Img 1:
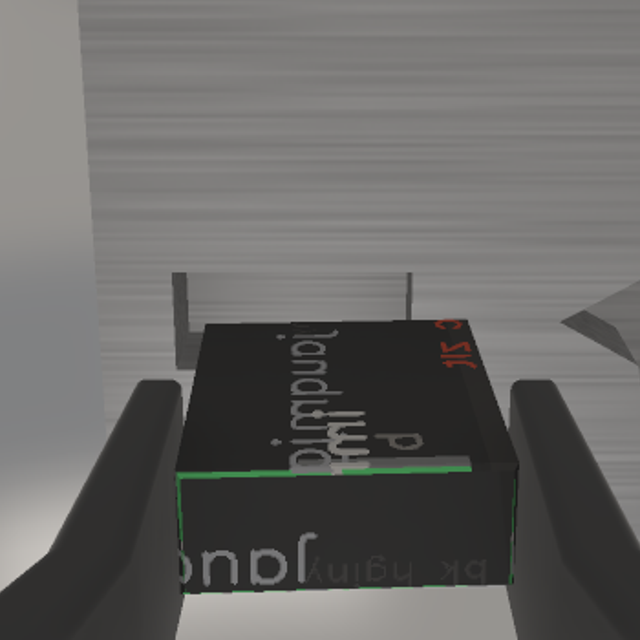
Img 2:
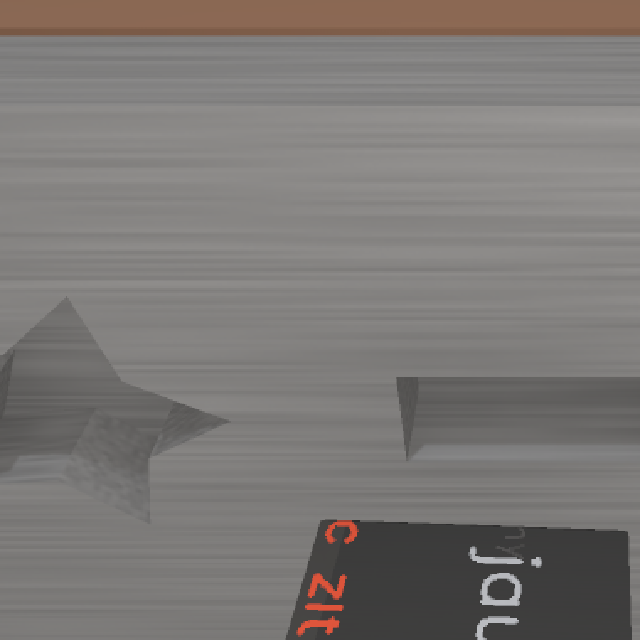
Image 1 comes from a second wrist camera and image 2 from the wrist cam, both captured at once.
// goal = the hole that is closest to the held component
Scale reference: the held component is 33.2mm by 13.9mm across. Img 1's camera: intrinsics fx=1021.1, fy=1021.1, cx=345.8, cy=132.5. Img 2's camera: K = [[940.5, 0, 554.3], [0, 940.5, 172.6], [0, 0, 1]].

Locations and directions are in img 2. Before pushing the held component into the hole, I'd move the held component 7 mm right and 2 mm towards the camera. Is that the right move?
Not yet. Swing the held component's tail end 2 degrees right, pivoting on its leading end. Then make that move, and guide it straight in.
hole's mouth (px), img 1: (292, 322)
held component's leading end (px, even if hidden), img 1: (337, 369)
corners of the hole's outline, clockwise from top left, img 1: (171, 272), (412, 272), (410, 370), (176, 370)
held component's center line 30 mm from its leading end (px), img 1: (346, 511)
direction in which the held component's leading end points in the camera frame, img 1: [-0.04, -0.25, 0.97]
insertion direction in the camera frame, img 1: [0.00, -0.25, 0.97]
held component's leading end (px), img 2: (477, 561)
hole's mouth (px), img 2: (539, 421)
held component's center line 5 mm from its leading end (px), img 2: (471, 602)
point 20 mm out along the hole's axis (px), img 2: (536, 560)
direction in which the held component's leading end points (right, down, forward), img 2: [0.04, -0.54, 0.84]
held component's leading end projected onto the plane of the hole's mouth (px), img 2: (487, 432)
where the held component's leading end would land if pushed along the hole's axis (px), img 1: (338, 308)
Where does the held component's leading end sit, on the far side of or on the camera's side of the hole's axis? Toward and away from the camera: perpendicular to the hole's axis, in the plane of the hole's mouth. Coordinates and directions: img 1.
camera's side
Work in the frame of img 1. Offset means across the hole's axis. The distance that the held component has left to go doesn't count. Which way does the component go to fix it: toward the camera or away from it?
Away from the camera, 3 mm.
